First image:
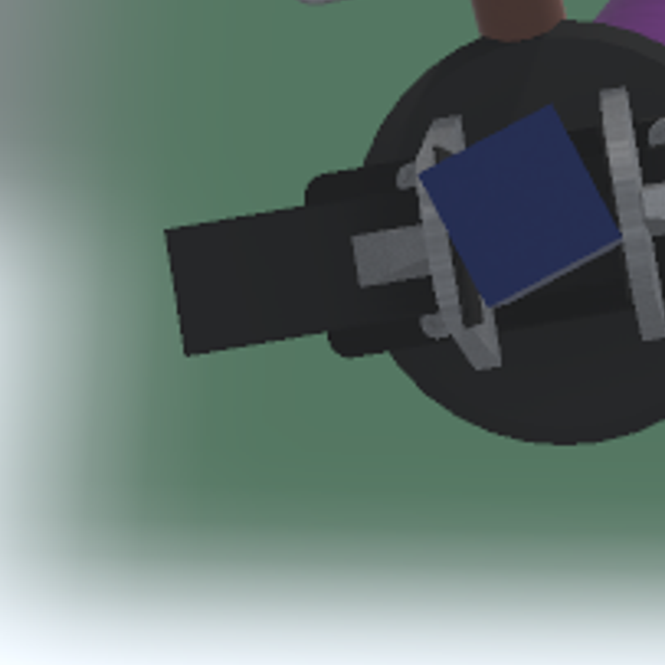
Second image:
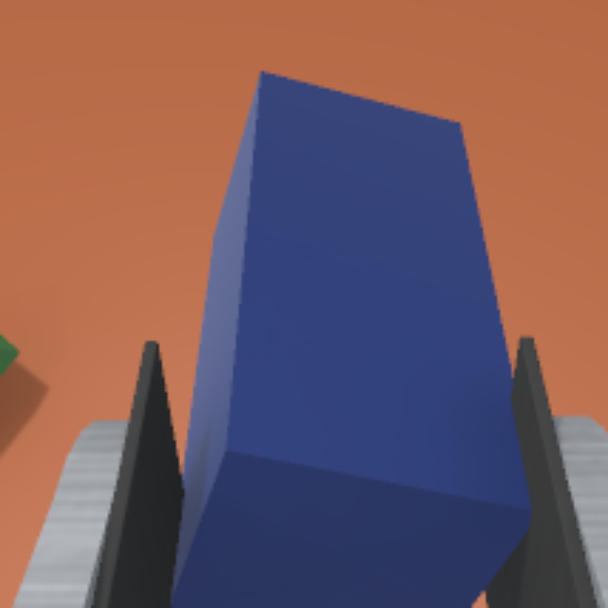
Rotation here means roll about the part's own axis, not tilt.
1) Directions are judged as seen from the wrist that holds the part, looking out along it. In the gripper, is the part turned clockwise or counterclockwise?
Clockwise

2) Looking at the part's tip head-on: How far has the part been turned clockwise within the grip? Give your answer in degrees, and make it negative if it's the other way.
-18

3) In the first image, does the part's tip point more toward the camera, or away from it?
Toward

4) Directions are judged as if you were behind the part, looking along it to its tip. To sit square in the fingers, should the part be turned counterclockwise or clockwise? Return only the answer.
Counterclockwise

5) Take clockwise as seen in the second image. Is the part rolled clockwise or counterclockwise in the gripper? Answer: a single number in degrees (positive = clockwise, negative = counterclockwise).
18
